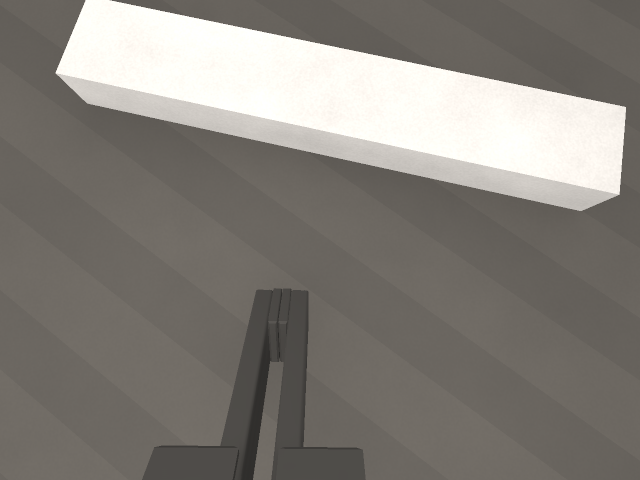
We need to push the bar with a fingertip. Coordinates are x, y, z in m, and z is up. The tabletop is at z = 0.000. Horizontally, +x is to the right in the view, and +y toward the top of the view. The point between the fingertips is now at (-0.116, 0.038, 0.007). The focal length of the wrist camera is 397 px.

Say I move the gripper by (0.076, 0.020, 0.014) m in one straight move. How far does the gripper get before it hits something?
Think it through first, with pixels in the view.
Path of the gripper's tip: (283, 307) to (560, 230)
Height above the table: 0.007 m to 0.022 m
Nothing is in the way.
Answer: All the way
